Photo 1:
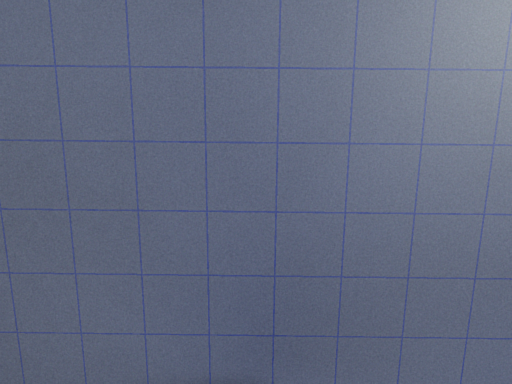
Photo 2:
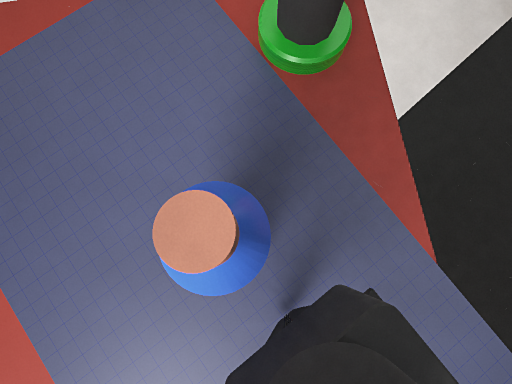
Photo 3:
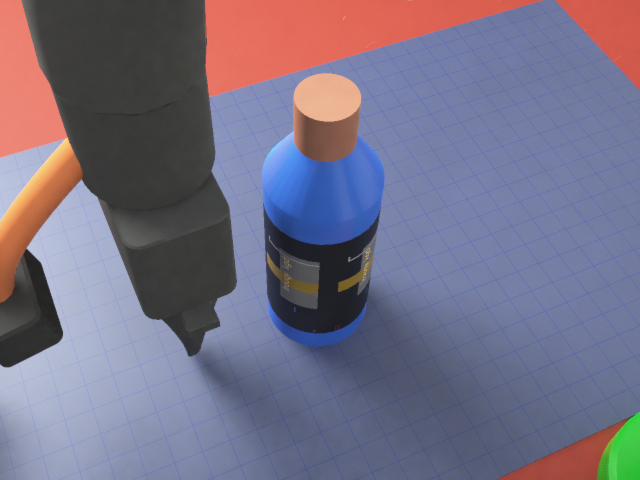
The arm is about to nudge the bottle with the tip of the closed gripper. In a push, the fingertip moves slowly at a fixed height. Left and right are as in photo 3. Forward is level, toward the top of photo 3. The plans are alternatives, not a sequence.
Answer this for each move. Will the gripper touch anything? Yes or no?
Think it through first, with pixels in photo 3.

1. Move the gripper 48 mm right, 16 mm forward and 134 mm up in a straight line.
Path of the gripper's tip: [188, 343] to [272, 162]
Height above the table: 9 mm to 143 mm
Nothing is in the way.
Answer: No

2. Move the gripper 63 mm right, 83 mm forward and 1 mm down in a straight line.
Path of the gripper's tip: [188, 343] to [305, 225]
Height above the table: 9 mm to 7 mm
After 33 mm, the body of the gripper hits the bottle at [269, 206].
Answer: Yes

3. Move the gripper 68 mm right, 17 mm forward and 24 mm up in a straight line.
Path of the gripper's tip: [188, 343] to [313, 295]
Height above the table: 9 mm to 33 mm
After 34 mm, the body of the gripper hits the bottle at [274, 188].
Answer: Yes

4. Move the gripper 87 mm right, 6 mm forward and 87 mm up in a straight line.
Path of the gripper's tip: [188, 343] to [356, 246]
Height above the table: 9 mm to 96 mm
After 58 mm, a finger hits the bottle at [268, 195].
Answer: Yes
